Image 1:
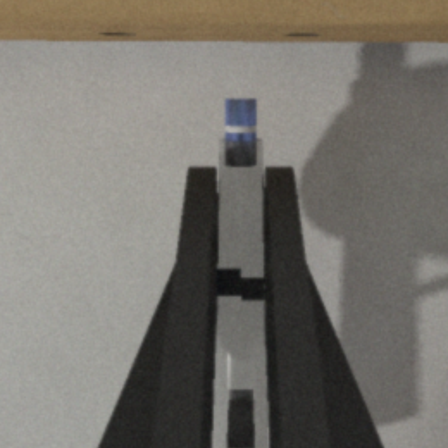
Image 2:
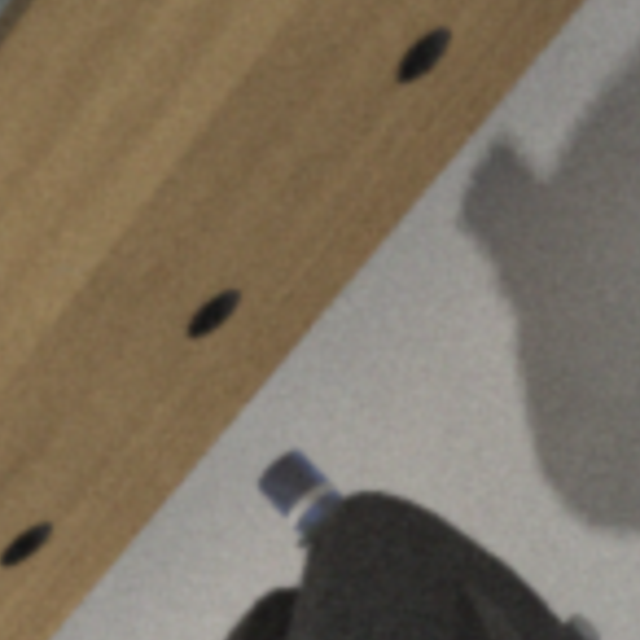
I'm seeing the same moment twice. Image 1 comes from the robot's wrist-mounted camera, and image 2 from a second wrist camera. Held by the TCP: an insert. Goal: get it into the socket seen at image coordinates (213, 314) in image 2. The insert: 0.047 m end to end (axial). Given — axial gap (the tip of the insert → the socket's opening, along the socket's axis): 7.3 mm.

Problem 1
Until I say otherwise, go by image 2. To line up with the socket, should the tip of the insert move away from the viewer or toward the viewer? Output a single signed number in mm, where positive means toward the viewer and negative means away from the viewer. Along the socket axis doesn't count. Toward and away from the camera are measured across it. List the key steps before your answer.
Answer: Image 2: tip at [278, 468], socket at [213, 314]
Image 1: tip at [240, 98], socket at [302, 35]
Let g be the gap along the axis, d the offset away from image 2's camera, and s the offset to the right in image 2
s ≈ -3.5 mm
In image 2 it looks 10.5 mm out along the axis: 0.92 g + 0.4 d + 0.01 s = 10.5
In image 1 it looks -7.6 mm across the axis (right is positive): -0.46 d + 0.89 s = -7.6
Solving: g = 7.2 mm, d = 9.7 mm
Final answer: 9.7

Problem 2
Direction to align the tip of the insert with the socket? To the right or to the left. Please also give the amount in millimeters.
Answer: 3.5 mm right
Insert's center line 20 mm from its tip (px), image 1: [240, 270]
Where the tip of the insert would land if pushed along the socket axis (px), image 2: [210, 392]
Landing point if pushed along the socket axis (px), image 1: [241, 38]
